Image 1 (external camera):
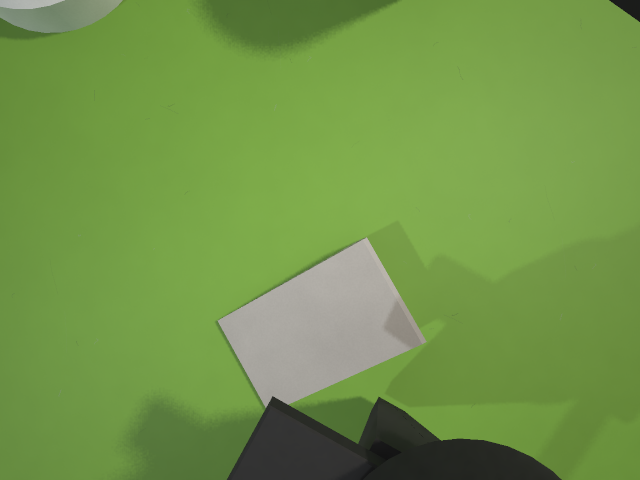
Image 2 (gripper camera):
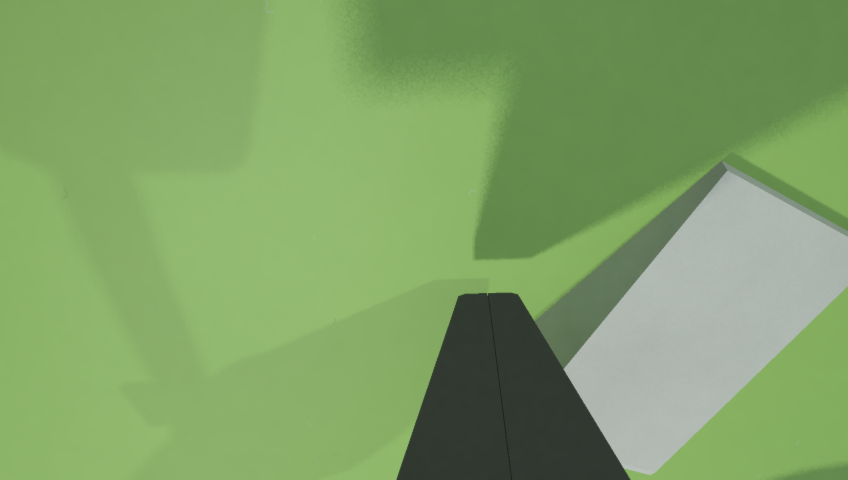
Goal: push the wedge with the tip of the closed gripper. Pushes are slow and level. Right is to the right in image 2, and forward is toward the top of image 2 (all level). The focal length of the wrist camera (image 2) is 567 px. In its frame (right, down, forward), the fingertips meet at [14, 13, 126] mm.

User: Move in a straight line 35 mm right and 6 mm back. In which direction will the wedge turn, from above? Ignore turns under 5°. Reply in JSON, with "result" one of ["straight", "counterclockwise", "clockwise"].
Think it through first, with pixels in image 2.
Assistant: The push goes from [487, 300] to [636, 315].
In image 2, it goes mostly right.
The center of mass is at [643, 353].
The push's line passes above the center of mass.
Pushing right, above the center of mass, turns it clockwise.
Answer: {"result": "clockwise"}

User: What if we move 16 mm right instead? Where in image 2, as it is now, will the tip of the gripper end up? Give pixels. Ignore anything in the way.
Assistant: [560, 300]
